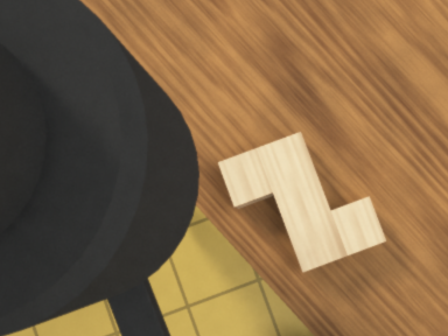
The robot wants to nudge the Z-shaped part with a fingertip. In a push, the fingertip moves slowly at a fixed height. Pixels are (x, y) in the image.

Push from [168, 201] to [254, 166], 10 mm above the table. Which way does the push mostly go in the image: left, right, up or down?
right

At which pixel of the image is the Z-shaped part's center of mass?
[301, 202]

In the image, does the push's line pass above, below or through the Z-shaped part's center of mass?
Above it

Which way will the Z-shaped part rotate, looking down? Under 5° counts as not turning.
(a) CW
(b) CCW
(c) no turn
a
